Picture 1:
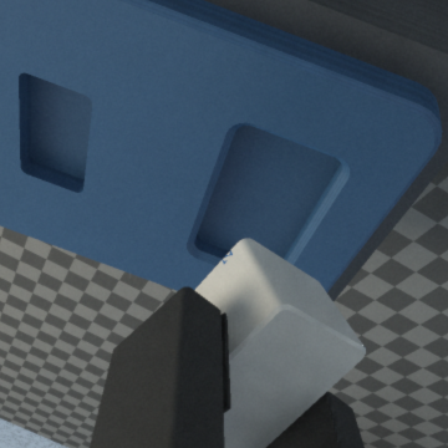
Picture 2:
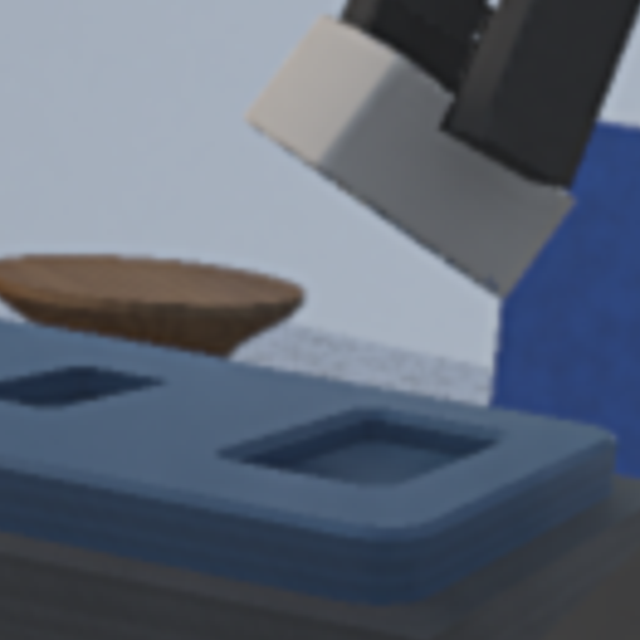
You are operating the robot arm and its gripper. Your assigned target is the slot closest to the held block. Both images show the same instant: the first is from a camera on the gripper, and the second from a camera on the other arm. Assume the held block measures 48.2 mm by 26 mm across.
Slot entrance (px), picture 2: [375, 443]
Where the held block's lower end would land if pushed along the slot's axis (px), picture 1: [247, 216]
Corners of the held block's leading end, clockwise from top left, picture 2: [241, 118], [319, 171], [502, 301], [425, 249]
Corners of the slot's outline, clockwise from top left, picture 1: [237, 125], [346, 166], [274, 283], [190, 252]
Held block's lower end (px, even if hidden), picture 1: [214, 334]
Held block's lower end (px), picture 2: [377, 213]
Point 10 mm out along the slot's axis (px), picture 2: [380, 387]

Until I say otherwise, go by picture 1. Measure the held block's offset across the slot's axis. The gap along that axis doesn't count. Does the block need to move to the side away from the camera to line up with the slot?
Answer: No

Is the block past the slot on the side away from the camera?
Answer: Yes
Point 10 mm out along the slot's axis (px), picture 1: [252, 239]
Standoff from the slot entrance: 40 mm
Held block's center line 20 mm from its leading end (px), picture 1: [241, 404]
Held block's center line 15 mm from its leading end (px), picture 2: [429, 143]

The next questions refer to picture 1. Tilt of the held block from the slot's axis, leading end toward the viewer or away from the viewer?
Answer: Away
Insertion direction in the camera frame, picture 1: [0.23, -0.69, 0.69]
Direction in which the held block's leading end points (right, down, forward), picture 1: [-0.25, -0.53, 0.81]
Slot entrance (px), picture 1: [258, 214]

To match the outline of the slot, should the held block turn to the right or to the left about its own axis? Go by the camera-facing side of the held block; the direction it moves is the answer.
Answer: Left

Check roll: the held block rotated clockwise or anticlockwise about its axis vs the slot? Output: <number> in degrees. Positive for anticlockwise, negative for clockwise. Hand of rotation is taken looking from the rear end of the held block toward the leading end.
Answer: -25.7
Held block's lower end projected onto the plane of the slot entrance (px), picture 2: [355, 443]

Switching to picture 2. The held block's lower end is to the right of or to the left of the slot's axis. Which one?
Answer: Left

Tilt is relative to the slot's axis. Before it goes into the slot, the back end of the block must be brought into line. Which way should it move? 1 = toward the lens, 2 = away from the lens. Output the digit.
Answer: 1

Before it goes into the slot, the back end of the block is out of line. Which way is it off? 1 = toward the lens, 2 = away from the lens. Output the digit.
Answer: 2
